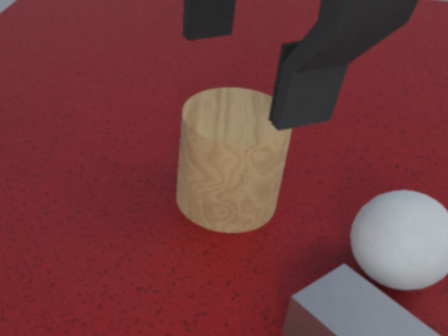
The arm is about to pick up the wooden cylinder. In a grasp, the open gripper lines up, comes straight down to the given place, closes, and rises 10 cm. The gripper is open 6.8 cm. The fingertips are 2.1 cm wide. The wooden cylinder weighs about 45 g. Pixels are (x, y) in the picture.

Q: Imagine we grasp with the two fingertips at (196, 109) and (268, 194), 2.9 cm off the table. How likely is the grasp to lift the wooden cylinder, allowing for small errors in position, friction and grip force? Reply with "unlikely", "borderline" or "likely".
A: likely
